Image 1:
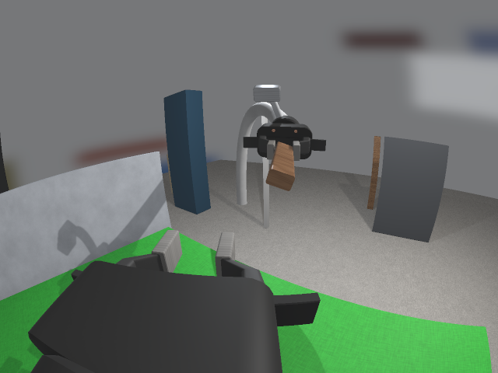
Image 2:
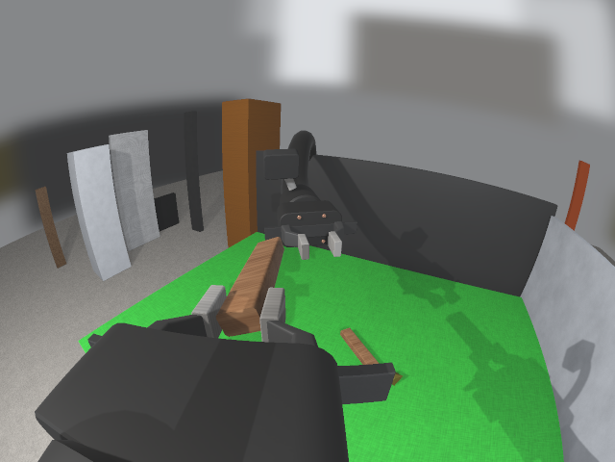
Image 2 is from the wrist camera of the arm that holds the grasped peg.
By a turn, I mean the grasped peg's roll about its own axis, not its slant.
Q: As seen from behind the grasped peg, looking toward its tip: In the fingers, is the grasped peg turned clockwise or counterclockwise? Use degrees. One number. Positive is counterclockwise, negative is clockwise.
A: 17.4
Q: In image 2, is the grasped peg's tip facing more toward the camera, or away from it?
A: Away
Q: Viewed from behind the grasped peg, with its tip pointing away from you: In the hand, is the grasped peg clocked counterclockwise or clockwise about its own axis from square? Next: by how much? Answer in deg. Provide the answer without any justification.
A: Counterclockwise, 17.4°
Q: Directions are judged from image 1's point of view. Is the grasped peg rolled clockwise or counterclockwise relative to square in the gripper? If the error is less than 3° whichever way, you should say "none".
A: Clockwise
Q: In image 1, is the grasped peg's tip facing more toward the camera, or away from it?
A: Toward
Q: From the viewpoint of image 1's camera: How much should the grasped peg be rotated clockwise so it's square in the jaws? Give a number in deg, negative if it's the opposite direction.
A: -17.4
